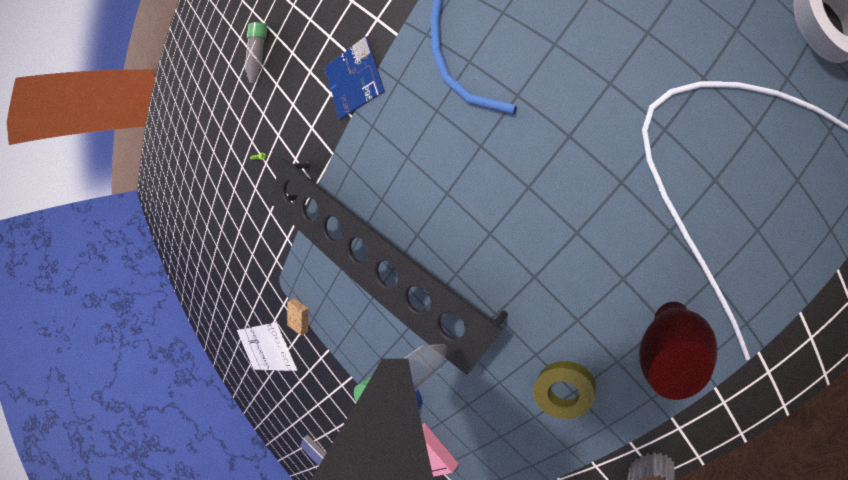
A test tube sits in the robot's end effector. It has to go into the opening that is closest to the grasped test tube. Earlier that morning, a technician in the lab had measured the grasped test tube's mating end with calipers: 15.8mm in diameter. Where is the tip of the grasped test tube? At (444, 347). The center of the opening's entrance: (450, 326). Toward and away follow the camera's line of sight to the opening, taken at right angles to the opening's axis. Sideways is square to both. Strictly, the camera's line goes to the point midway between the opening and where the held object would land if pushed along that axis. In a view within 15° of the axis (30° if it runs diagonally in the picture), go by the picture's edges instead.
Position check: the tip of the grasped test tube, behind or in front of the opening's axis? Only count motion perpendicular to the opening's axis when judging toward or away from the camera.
in front
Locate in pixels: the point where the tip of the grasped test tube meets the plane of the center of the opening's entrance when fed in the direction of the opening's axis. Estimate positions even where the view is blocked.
(462, 330)
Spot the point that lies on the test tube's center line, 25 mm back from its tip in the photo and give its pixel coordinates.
(416, 368)
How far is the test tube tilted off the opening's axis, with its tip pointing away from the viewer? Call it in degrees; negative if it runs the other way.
-2
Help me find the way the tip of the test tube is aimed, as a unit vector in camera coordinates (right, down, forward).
[0.58, -0.20, 0.79]
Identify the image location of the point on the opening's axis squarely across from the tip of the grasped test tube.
(431, 343)
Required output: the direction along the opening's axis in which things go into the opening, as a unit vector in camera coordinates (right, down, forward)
[0.52, -0.21, 0.82]
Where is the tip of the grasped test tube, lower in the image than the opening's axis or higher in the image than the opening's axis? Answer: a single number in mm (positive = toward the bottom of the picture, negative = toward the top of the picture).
6.1
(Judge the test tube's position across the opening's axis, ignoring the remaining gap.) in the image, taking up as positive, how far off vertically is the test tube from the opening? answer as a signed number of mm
-6.1 mm
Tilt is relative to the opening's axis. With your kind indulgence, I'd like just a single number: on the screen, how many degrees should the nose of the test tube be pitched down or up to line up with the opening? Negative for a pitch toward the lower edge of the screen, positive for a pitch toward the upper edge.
+3°
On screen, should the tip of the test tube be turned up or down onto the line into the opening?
up
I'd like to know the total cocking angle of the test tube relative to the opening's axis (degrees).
4°
